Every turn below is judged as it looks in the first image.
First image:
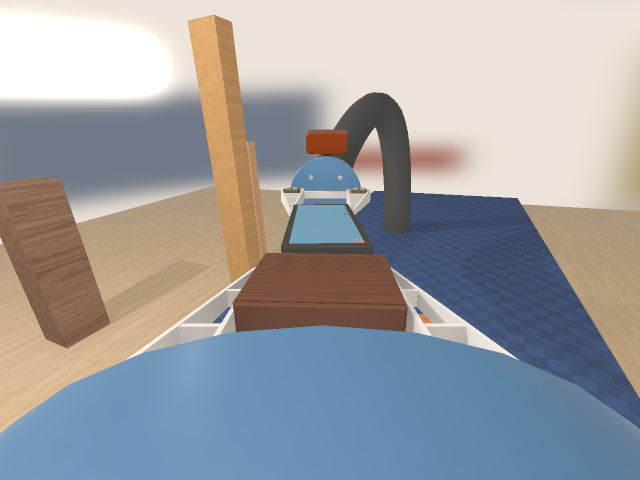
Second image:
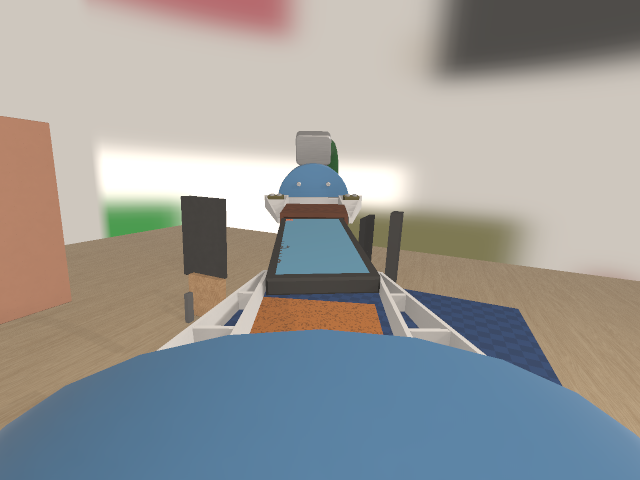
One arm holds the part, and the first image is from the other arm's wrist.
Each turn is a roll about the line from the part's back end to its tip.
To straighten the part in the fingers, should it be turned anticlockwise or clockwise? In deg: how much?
0°
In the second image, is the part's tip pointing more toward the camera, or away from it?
Away
